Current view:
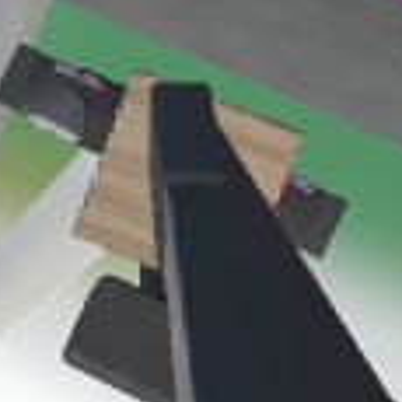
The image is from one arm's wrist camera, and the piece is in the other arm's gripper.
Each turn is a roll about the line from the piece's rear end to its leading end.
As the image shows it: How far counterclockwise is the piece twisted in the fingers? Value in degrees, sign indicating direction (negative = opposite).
+5.0

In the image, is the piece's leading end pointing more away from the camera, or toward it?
toward
